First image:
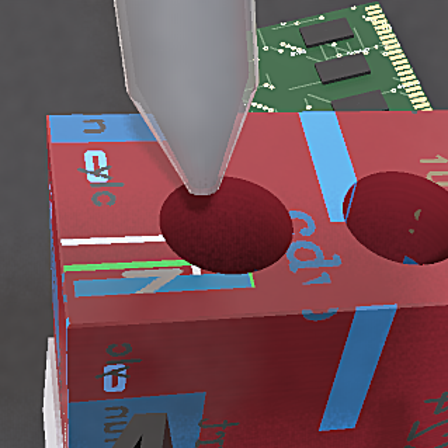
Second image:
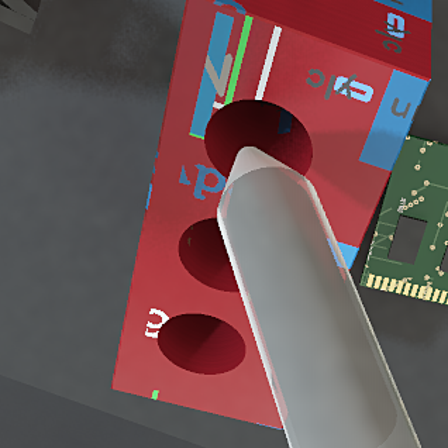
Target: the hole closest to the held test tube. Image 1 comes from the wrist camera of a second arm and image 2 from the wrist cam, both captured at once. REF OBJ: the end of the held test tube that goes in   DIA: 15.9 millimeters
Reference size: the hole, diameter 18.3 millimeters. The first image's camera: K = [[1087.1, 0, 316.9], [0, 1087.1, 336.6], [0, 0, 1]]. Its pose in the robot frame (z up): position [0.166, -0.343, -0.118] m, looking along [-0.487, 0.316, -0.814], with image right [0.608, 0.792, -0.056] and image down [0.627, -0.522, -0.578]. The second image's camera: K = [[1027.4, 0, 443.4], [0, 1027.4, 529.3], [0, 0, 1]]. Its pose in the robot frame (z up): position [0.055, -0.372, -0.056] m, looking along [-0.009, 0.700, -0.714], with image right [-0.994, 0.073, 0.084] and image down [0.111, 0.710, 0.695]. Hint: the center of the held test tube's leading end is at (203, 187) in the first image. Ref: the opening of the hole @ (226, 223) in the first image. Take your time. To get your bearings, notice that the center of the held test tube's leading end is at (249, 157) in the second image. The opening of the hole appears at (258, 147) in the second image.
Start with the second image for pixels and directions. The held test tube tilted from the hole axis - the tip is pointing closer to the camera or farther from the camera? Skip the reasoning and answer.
farther
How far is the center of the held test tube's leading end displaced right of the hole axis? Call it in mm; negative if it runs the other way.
-1.3
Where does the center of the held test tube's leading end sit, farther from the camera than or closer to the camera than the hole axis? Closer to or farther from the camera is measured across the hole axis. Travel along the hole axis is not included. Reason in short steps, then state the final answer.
The second image: tip at (249, 157), hole at (258, 147)
The first image: tip at (203, 187), hole at (226, 223)
Let g be the gap along the axis, d the offset away from the second image's camera, and s the offset to the right in the second image
s ≈ -1.3 mm
In the second image it looks 1.8 mm out along the axis: 0.6 g + 0.8 d = 1.8
In the first image it looks -3.6 mm across the axis (right is positive): 0.94 d - 0.35 s = -3.6
Solving: g = 8.8 mm, d = -4.3 mm
Final answer: closer
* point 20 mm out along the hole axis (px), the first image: (243, 110)
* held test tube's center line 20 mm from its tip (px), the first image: (188, 36)
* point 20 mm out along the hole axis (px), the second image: (246, 226)
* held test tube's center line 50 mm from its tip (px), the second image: (328, 374)
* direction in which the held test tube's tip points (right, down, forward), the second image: [-0.32, -0.78, 0.53]
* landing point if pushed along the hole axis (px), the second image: (254, 124)
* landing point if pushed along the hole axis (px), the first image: (198, 234)
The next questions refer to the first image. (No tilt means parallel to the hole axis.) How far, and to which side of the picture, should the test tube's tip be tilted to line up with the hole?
11° to the left
